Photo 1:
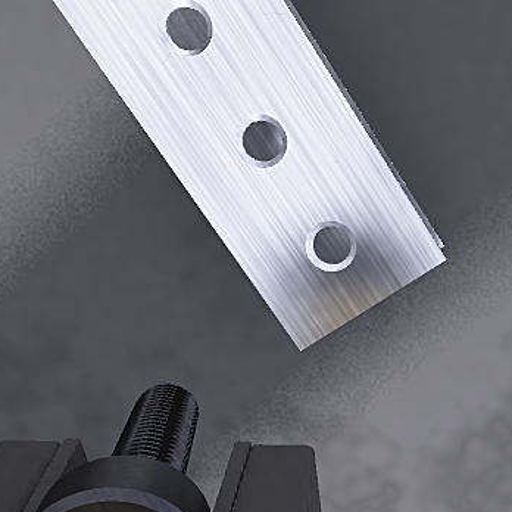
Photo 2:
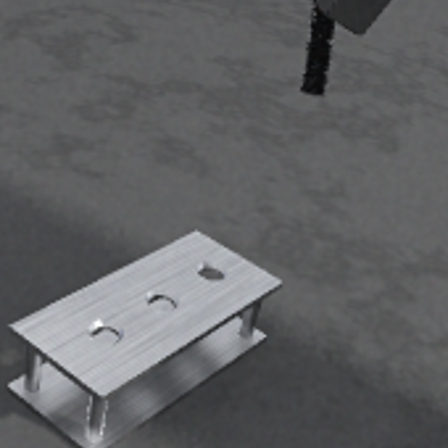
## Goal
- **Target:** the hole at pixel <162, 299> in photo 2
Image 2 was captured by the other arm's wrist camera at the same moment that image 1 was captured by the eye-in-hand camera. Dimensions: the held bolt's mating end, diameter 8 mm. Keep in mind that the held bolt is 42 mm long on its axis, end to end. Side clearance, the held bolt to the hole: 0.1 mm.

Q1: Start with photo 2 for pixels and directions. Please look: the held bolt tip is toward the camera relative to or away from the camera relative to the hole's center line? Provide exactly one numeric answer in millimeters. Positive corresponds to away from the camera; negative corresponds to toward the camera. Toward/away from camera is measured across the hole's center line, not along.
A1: 16
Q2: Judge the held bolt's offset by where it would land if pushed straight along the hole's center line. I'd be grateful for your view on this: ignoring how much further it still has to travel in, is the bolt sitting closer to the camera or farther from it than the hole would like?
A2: farther
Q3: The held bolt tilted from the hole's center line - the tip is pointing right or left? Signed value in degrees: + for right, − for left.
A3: 4.4
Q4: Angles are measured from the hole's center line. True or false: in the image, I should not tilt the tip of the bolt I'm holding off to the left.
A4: False
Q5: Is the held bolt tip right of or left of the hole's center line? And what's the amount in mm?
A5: 30 mm right
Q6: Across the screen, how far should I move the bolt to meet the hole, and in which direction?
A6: 30 mm to the left
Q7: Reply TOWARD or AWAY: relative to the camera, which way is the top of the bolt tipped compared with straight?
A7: AWAY
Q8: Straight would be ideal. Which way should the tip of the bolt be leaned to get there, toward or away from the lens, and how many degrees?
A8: Away from the lens, 10.2°
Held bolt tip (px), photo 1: (167, 410)
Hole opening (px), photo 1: (260, 141)
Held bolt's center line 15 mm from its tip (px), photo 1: (153, 453)
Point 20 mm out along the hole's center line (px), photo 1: (238, 140)
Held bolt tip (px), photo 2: (312, 93)
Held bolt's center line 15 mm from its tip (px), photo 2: (320, 42)
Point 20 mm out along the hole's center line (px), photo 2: (172, 247)
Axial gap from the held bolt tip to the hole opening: 72 mm
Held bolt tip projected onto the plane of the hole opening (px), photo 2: (260, 293)
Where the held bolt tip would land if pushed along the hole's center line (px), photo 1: (271, 304)
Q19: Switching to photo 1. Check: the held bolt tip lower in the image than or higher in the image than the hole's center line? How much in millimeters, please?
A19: 34 mm lower
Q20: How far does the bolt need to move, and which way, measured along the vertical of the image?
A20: 34 mm toward the top
